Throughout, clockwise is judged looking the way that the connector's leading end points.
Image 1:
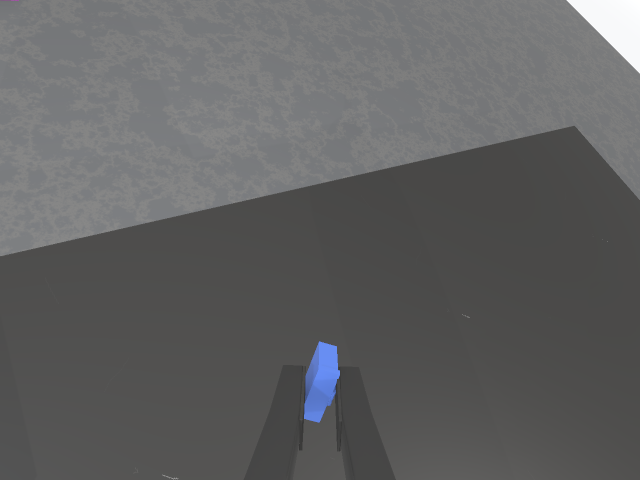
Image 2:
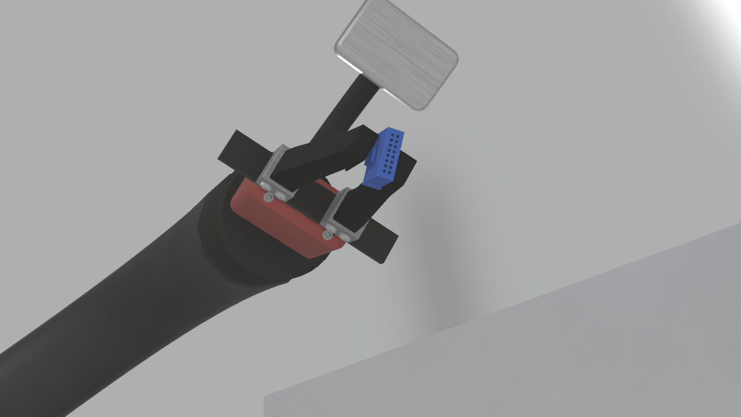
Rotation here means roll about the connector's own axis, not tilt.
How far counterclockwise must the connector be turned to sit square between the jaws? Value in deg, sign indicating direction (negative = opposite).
16.7
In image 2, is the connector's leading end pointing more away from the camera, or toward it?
toward
